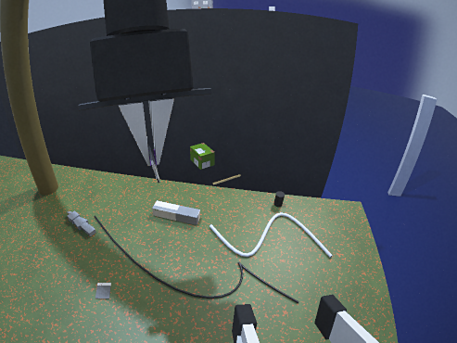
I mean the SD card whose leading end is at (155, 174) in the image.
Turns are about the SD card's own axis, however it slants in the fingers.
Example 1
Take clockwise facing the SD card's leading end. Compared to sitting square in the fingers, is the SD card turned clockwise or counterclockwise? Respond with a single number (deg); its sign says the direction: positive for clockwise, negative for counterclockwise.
-10

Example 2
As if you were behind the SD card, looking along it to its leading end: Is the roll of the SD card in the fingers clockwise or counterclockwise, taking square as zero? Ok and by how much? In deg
10 deg clockwise
